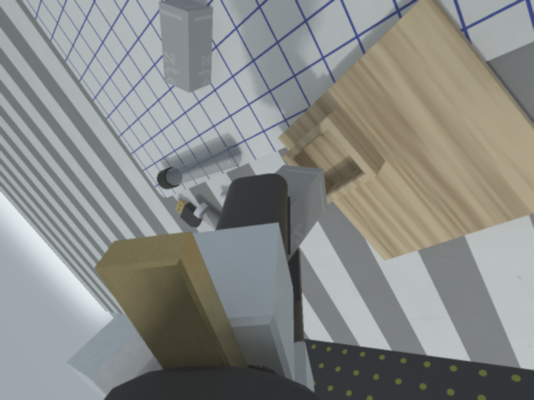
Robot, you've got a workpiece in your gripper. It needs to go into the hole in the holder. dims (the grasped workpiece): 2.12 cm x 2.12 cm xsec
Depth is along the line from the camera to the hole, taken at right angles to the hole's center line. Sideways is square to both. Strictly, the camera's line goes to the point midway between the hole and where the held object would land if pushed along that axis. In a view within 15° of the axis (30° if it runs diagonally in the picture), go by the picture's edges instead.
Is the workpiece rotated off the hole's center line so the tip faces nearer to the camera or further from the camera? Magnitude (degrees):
Nearer, 1°
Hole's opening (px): (325, 165)
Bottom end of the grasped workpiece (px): (305, 185)
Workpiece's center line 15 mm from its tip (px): (290, 202)
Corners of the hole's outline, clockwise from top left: (291, 159), (326, 130), (363, 173), (324, 196)
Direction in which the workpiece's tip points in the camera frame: [0.53, -0.54, 0.66]
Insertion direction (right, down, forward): [0.52, -0.53, 0.68]
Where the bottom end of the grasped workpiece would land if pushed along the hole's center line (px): (323, 165)
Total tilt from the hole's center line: 1°
